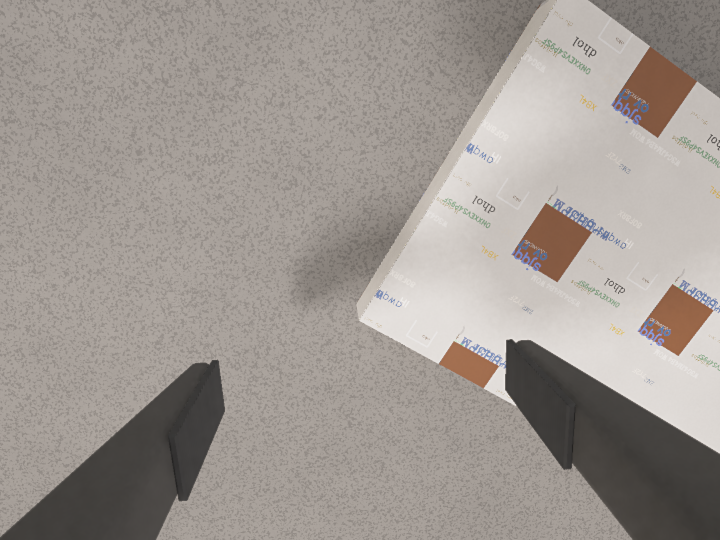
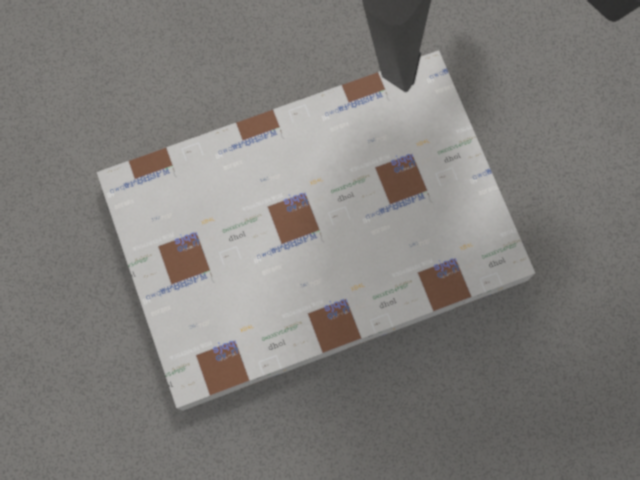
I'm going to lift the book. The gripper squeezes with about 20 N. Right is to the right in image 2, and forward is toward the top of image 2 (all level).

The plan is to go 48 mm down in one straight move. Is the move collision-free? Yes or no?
No
